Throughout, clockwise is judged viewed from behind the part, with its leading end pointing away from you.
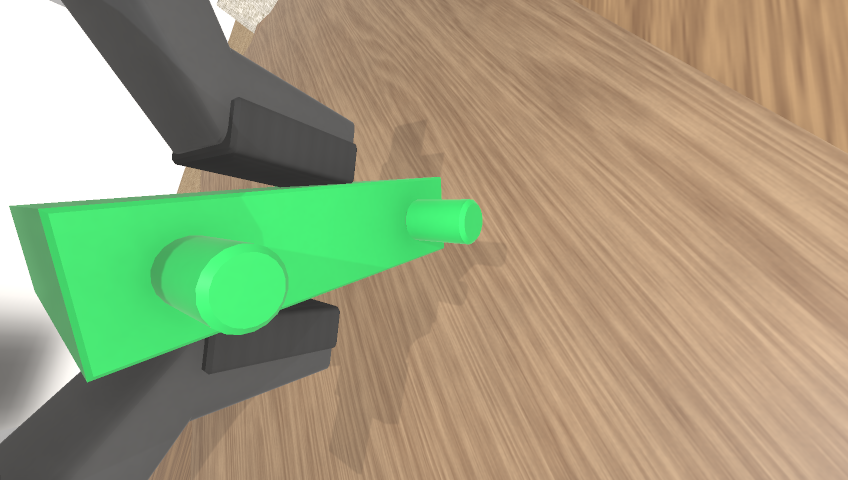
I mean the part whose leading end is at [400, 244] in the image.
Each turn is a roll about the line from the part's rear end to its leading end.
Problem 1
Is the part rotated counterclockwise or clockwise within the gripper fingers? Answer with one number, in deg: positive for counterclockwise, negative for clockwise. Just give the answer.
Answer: -15
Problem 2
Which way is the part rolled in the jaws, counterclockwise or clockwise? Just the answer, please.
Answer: Clockwise
